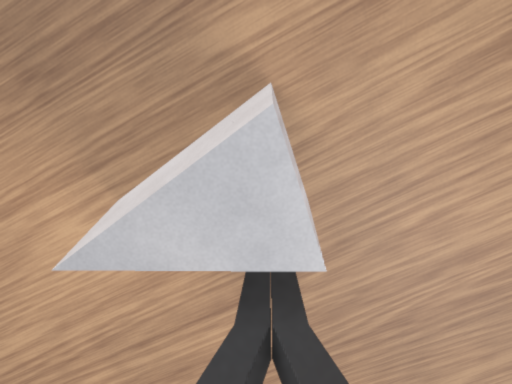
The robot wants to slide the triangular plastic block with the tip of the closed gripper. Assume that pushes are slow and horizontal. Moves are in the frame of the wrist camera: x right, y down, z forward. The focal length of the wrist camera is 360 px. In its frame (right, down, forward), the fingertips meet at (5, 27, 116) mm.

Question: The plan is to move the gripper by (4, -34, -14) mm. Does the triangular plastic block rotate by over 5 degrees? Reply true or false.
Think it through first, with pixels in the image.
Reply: The push goes from (270, 276) to (288, 167).
In the image, it goes mostly up.
The center of mass is at (222, 188). Projected to the push's height, it's at (227, 171).
The push's line passes right of the center of mass.
Pushing up, right of the center of mass, turns it counterclockwise.
Answer: true
